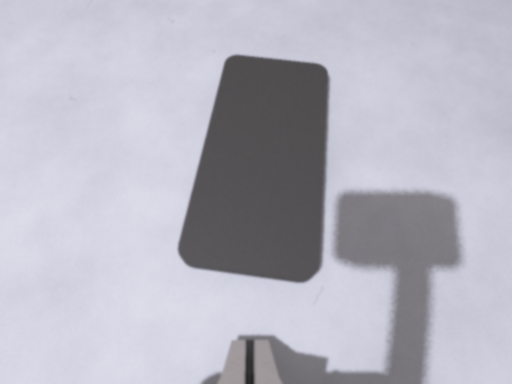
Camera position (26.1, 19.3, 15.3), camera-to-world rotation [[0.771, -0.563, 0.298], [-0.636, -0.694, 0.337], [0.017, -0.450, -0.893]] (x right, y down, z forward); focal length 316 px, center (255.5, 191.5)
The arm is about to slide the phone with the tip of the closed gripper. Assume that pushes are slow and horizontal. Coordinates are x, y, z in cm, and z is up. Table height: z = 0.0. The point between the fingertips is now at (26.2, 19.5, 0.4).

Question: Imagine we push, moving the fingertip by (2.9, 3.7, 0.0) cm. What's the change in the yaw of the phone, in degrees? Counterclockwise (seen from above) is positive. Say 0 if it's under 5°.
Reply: 0
